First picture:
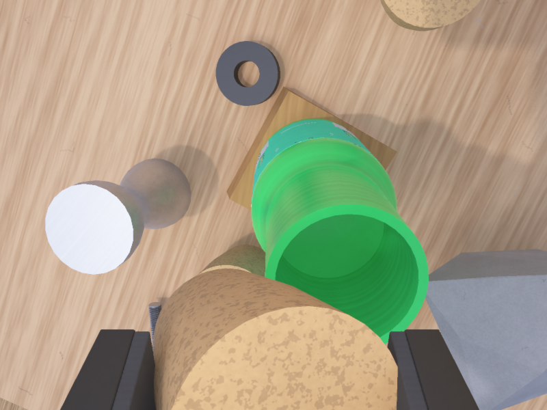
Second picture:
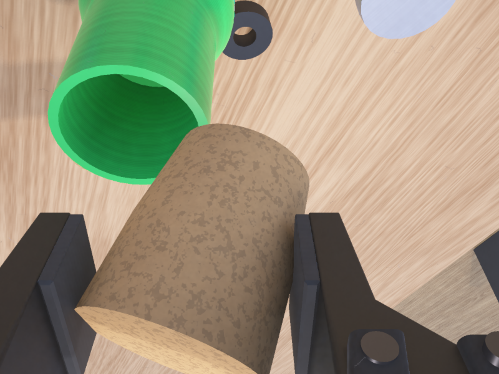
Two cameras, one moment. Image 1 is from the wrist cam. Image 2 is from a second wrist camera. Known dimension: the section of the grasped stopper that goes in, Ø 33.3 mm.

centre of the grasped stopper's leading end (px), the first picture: [223, 335]
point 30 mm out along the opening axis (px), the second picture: [107, 232]
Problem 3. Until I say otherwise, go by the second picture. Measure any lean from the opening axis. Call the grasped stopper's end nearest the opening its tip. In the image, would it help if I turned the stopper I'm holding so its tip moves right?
No
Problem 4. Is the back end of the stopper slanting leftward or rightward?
It slants leftward.
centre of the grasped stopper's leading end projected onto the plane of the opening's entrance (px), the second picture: [244, 117]
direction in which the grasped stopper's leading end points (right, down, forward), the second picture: [0.32, -0.81, 0.49]
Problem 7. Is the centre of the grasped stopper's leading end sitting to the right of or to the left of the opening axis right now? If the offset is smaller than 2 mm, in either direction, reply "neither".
right
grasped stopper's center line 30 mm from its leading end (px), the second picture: [191, 298]
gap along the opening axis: 16.5 mm
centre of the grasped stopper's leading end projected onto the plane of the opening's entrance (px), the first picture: [228, 299]
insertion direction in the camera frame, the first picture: [0.00, -0.29, 0.96]
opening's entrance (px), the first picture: [346, 282]
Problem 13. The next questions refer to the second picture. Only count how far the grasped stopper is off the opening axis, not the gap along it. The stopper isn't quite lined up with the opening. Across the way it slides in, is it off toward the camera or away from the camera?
toward
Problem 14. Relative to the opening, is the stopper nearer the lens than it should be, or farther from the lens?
Nearer
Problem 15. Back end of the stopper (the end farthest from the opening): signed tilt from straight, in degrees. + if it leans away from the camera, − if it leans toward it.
14°
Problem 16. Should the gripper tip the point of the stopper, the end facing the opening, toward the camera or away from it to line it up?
Away from it
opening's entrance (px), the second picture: [130, 132]
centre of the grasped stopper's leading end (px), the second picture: [244, 168]
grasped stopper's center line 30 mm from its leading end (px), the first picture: [270, 399]
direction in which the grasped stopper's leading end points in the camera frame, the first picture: [-0.32, -0.11, 0.94]
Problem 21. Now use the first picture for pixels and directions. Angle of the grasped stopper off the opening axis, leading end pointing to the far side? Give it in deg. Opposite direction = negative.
9
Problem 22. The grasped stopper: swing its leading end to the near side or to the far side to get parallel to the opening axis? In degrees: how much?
near side, 9°
